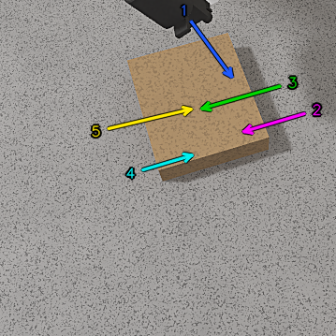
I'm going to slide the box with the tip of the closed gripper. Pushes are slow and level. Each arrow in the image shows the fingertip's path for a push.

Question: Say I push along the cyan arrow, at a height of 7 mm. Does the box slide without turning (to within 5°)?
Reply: No.

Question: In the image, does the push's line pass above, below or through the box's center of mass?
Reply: Below it

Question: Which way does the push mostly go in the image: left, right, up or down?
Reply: right

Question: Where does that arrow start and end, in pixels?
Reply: From (142, 169) to (191, 155)
